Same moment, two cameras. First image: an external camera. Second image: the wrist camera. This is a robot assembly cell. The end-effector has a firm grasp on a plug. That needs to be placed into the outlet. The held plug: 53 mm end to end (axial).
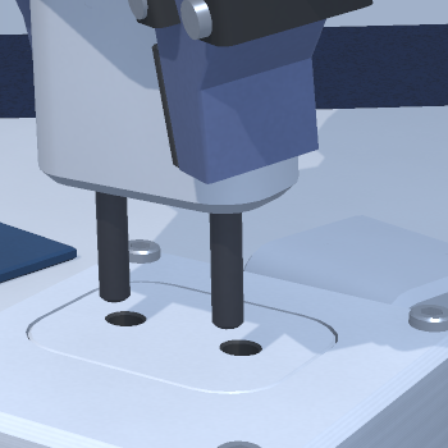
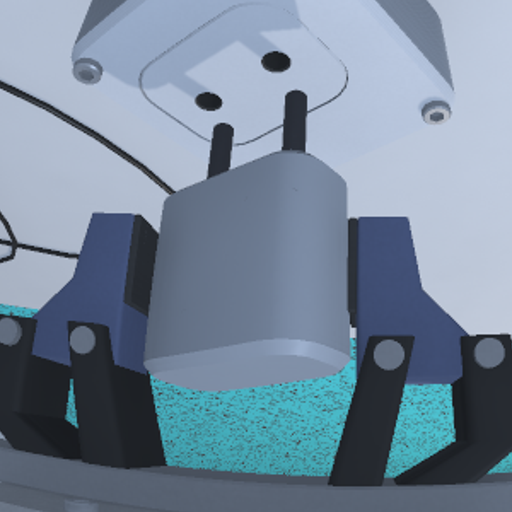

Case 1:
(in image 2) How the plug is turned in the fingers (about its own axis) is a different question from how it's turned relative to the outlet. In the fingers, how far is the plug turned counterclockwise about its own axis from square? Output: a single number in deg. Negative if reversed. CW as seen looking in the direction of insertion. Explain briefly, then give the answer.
Across its leading end, its midline runs from (216, 130) to (305, 91)
Square in the fingers, that would run from (203, 114) to (315, 109)
So it's rolled about 30° counterclockwise
Final answer: 30
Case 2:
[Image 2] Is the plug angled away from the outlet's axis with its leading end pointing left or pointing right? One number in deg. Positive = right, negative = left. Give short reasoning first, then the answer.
Leading end at (258, 112)
50 mm back along its center line: (242, 356)
If it were straight, that would be at (243, 352)
The difference has a component of 1.4 px left
At about 6.17 px/mm, that's 1.4 / 6.17 = 0.2 mm
Its tail end leans asin(0.2 / 50) = 0° that way
Final answer: 0
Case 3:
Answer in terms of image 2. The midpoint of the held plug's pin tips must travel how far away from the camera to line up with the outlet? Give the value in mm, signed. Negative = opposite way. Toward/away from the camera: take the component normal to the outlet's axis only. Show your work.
Image 2: leading end at (258, 112), outlet at (240, 82)
Image 1: leading end at (170, 311), outlet at (182, 333)
Let g be the gap along the axis, d the offset away from image 2's camera, and s the offset to the right in image 2
s ≈ 4.2 mm
In image 2 it looks 5.5 mm out along the axis: 0.73 g + 0.68 d - 0.02 s = 5.5
In image 1 it looks -1.7 mm across the axis (right is positive): -0.98 d + 0.22 s = -1.7
Solving: g = 5.2 mm, d = 2.7 mm
Final answer: -2.7
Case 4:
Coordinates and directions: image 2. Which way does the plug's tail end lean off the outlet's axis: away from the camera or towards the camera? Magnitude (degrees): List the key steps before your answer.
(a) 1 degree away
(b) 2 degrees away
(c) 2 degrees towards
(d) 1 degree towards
If it were straight, the plug would be seen about 50° from end-on
It's seen about 52° from end-on
Its tail end leans 52 - 50 = 2° away from the camera, so its leading end points towards the camera
Final answer: b
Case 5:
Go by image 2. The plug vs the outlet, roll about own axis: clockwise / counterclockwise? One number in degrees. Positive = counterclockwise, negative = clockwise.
-3
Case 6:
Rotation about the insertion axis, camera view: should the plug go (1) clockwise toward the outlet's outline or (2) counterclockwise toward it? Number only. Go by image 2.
2
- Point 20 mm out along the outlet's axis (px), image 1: (185, 197)
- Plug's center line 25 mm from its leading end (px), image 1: (165, 136)
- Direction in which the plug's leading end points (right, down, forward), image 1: [0.03, 0.96, 0.28]
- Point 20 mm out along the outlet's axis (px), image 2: (232, 162)
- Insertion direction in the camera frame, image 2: [-0.05, -0.80, 0.60]
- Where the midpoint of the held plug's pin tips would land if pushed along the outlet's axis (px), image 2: (260, 93)
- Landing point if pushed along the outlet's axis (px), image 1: (169, 345)
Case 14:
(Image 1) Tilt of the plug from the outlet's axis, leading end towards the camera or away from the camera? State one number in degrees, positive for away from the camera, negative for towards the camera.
0
